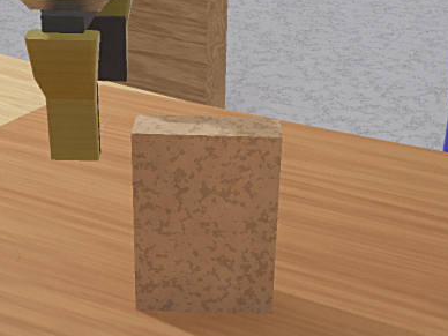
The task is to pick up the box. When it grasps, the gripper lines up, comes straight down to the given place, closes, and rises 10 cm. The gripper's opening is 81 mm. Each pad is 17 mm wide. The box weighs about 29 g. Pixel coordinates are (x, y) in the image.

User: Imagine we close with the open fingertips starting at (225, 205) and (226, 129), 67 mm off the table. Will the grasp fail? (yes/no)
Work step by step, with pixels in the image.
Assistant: Way in: clear.
The fingers overlap it by 18 mm from their tips.
Width at the pads: 21 mm
Once gripped, the pads press on it head-on.
Weight: about 29 g
Center of mass: (205, 216), 8 mm horizontally from the middle of where it's gripped
The pads can hold that.
Answer: no
